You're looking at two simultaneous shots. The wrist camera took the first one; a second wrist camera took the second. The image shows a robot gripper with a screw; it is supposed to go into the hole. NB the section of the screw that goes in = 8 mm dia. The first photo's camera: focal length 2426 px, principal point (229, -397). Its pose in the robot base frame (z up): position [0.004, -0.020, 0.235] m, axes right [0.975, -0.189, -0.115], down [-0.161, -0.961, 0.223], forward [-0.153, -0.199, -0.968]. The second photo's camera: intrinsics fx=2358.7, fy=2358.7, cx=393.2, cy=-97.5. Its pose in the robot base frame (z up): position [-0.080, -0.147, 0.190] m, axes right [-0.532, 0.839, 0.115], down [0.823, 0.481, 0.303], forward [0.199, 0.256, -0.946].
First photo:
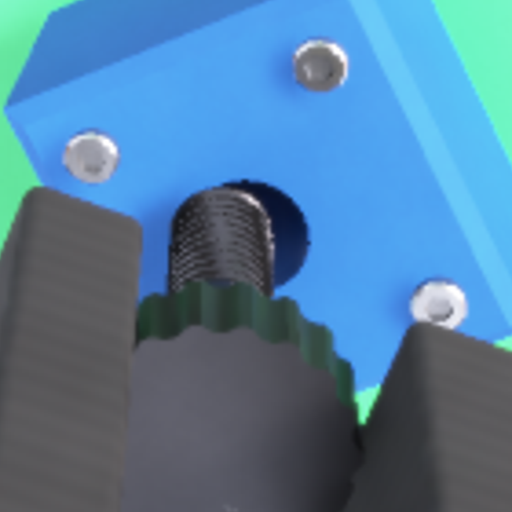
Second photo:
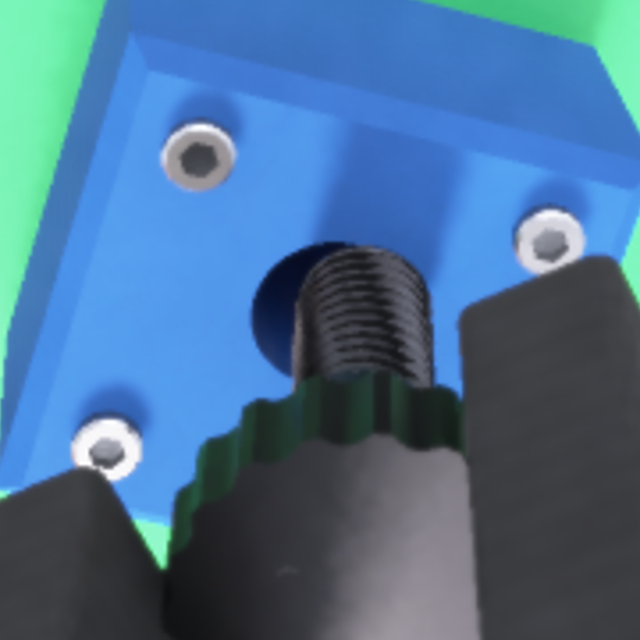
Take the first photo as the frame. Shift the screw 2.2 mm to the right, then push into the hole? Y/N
No. Tilt the screw's back end 6 degrees to the left, pivoting on its tip. Then make that move, and guide it straight in.
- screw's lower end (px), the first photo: (221, 230)
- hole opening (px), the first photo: (248, 236)
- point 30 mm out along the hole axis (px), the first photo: (198, 457)
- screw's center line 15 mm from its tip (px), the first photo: (218, 340)
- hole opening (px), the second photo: (330, 314)
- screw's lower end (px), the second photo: (364, 301)
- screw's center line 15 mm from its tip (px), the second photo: (364, 447)
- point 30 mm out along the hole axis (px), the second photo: (388, 615)
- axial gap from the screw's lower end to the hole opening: 0.6 mm
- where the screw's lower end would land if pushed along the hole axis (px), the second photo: (363, 297)
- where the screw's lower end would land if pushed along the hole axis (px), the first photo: (221, 227)
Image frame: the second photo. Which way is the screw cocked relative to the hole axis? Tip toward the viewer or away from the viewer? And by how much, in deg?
2 degrees toward
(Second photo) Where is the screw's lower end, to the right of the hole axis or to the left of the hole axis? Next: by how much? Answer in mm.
2.1 mm right
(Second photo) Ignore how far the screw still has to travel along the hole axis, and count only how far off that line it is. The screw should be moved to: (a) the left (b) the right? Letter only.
a
